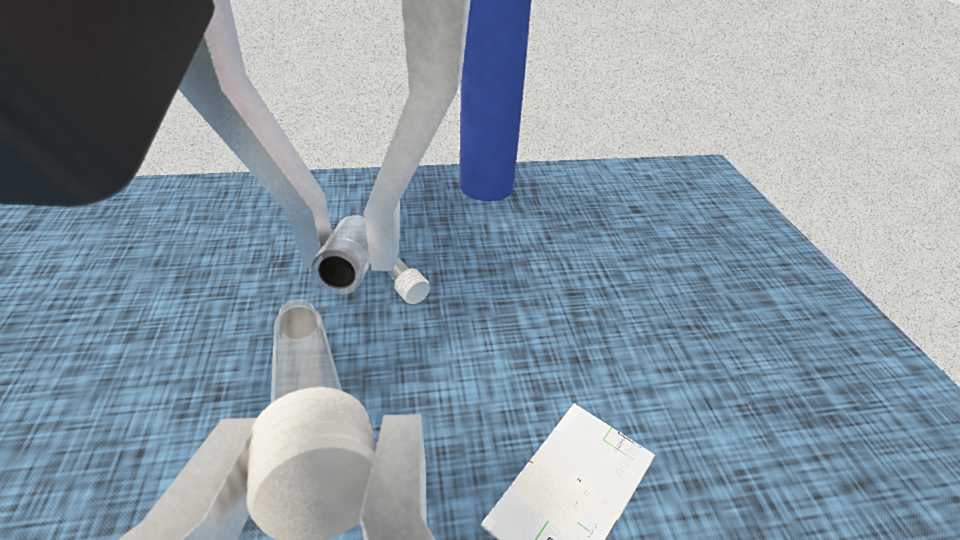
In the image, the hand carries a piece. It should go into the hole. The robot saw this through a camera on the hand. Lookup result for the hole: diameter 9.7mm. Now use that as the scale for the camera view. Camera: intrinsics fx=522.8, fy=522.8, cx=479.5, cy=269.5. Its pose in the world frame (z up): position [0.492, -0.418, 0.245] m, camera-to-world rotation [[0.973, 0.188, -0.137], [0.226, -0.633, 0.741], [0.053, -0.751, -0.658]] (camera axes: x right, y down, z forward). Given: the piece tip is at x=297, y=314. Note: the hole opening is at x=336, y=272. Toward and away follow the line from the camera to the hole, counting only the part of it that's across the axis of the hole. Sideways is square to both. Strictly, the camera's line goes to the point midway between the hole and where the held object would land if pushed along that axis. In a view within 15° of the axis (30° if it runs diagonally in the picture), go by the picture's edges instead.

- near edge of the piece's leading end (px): x=304, y=299
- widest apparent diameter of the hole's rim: 36 px
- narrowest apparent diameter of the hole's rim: 29 px
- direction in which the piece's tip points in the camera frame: [-0.35, -0.38, 0.85]
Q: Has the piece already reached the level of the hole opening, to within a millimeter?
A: no
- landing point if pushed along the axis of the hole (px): x=322, y=274
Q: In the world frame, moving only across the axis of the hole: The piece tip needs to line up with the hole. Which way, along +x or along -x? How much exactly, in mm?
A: +x, 4.0 mm
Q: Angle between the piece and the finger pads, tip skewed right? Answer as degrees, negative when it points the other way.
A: -20.4
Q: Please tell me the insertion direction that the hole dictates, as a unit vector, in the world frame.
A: [-0.16, 0.96, -0.21]
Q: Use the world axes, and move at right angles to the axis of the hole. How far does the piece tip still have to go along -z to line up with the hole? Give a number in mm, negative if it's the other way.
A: -0.8
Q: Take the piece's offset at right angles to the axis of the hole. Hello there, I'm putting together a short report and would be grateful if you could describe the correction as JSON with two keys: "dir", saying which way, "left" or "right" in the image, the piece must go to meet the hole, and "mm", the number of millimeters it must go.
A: {"dir": "right", "mm": 3.1}
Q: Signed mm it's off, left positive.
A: 3.1 mm
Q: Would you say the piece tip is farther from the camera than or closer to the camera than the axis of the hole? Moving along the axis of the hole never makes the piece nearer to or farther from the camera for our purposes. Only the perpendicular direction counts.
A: farther
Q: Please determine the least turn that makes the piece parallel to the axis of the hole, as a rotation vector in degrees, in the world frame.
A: [7, -4, -23]
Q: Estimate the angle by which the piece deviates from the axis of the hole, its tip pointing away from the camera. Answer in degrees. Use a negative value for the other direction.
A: 17.6
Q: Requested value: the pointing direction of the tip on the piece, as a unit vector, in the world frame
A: [-0.53, 0.79, -0.30]
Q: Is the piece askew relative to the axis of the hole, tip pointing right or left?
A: left
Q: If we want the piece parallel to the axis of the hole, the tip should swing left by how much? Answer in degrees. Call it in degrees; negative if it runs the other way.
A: -16.5
